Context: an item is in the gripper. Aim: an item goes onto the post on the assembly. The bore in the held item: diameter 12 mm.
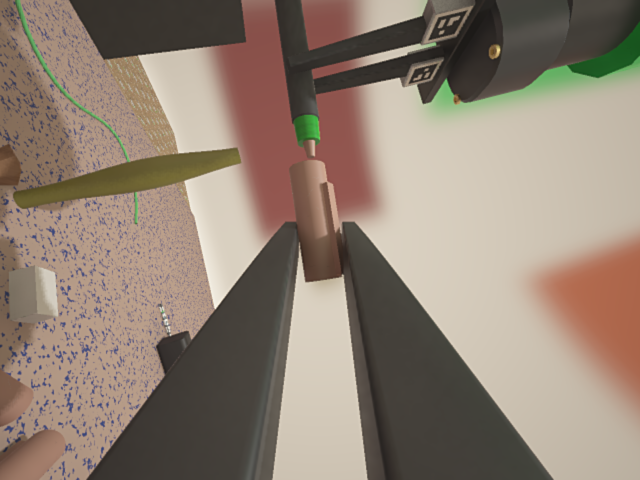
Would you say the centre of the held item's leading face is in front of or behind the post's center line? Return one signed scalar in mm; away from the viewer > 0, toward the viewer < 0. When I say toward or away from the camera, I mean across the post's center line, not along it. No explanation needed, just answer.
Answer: -0.9

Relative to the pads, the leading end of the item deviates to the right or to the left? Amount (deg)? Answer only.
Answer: 8.6° left

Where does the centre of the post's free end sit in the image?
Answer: (311, 157)

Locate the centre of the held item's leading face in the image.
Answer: (306, 166)

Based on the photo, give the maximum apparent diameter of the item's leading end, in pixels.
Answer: 36

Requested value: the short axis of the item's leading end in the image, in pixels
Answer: 13

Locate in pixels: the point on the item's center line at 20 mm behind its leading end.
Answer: (313, 211)

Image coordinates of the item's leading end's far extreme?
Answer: (307, 172)

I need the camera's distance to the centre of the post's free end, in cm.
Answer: 14.0 cm

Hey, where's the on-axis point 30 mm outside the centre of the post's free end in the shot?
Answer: (320, 222)

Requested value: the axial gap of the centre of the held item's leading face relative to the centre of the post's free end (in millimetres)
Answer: 4.5

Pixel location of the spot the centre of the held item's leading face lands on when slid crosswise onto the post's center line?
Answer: (312, 166)

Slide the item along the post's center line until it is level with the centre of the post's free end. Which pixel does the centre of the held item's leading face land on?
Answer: (305, 157)

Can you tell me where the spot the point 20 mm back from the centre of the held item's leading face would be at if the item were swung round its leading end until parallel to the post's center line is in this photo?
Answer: (313, 211)
